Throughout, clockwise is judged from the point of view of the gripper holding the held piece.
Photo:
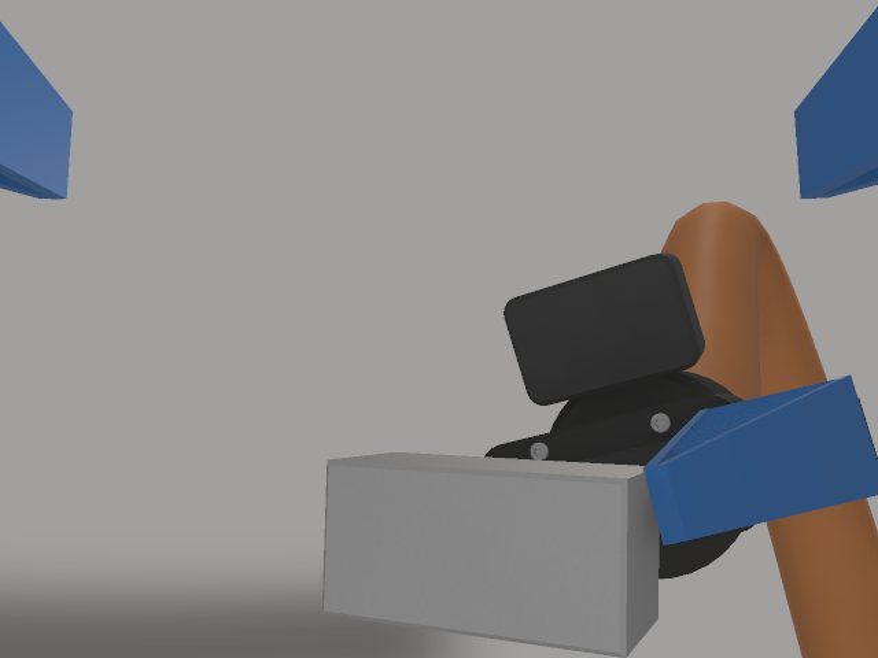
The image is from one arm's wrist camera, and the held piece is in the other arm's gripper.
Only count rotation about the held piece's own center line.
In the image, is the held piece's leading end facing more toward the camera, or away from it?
toward
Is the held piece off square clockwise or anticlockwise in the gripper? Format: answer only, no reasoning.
anticlockwise
